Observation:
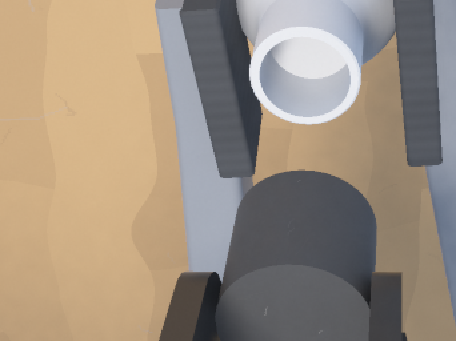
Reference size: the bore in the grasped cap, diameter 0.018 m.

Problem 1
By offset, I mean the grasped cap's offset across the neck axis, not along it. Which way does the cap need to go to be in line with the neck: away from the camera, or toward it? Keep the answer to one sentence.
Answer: It needs to go toward the camera.

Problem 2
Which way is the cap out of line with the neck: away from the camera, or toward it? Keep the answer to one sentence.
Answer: It is out of line away from the camera.

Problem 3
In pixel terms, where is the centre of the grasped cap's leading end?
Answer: (306, 227)

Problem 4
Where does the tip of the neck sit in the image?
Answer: (305, 78)

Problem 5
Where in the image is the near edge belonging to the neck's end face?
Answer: (311, 28)

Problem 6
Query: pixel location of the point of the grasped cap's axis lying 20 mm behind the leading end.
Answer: (295, 317)

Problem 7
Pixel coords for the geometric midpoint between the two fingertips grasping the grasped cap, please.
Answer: (299, 300)

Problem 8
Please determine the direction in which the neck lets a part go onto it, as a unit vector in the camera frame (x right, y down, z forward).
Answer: [-0.01, -0.62, 0.79]

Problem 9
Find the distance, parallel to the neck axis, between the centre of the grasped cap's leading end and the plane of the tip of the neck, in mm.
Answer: 15.4 mm

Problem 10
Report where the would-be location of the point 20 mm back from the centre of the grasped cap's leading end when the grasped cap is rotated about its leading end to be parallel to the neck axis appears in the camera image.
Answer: (295, 317)

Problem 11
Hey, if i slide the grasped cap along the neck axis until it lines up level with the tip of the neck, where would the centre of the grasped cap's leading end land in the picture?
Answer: (313, 168)

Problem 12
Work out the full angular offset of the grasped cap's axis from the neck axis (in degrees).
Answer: 0°

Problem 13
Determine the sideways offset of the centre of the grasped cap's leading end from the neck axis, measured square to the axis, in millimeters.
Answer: 16.4 mm
